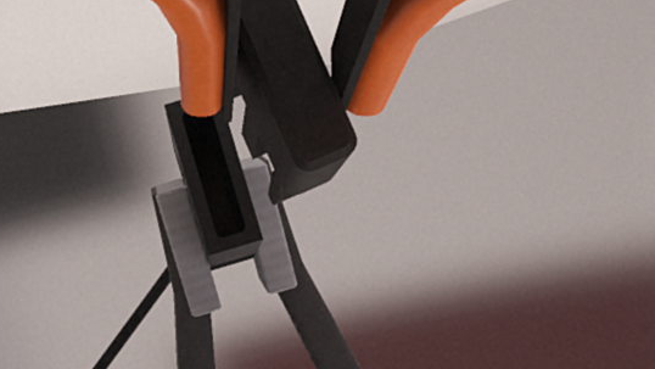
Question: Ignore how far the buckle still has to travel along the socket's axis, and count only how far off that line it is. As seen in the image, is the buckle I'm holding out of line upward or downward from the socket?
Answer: upward
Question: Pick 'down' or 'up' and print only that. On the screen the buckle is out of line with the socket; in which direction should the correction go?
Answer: down
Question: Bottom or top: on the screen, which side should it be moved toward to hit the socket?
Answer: bottom
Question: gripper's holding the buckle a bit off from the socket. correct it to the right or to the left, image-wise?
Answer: to the left
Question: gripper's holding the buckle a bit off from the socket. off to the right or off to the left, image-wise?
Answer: to the right
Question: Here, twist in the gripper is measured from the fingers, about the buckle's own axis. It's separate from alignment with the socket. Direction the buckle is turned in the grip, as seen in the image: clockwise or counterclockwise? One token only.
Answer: counterclockwise
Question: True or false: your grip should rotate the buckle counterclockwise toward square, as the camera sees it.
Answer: False
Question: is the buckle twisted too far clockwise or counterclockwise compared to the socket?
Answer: counterclockwise
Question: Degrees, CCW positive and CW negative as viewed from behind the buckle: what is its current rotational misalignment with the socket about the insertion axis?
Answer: 7°
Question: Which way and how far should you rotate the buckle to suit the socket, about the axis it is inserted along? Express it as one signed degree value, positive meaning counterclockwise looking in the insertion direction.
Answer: -7°
